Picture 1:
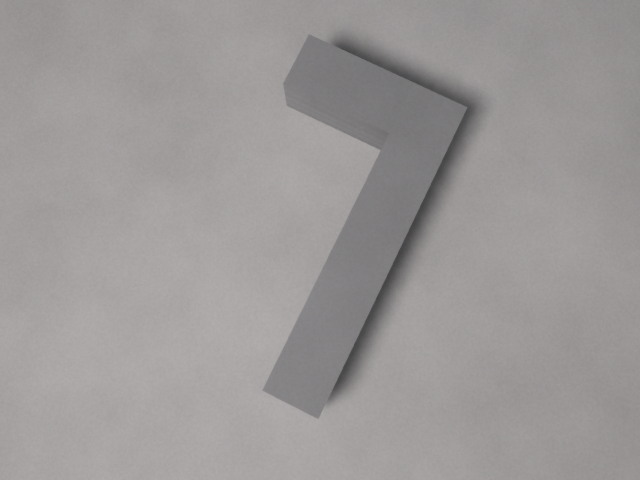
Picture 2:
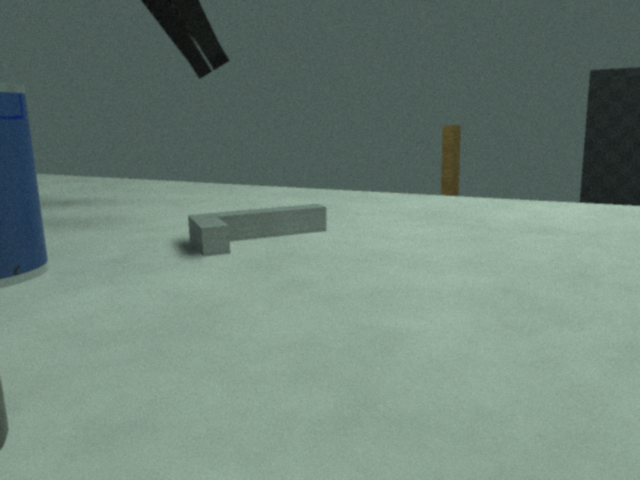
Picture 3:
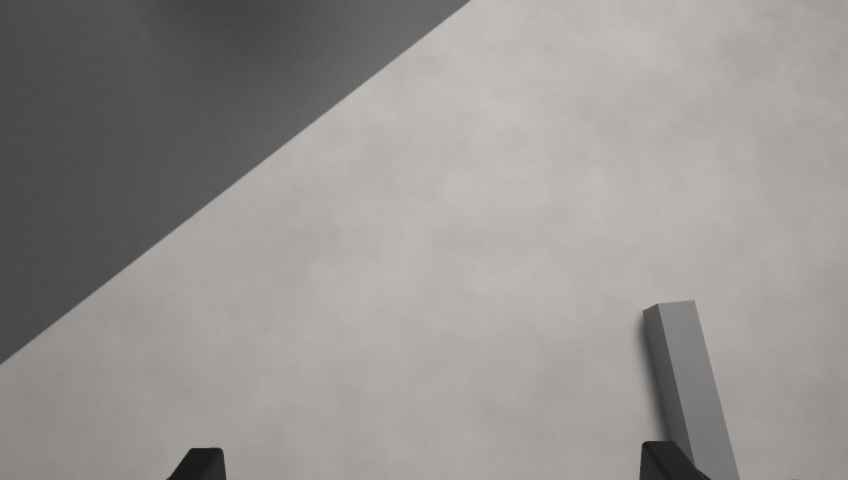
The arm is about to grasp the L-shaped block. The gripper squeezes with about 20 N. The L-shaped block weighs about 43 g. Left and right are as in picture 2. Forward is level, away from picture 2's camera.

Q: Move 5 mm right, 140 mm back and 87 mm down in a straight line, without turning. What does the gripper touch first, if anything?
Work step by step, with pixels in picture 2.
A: Path of the gripper's tip: (213, 71) to (191, 185)
Height above the table: 130 mm to 43 mm
Nothing is in the way.
Answer: Nothing
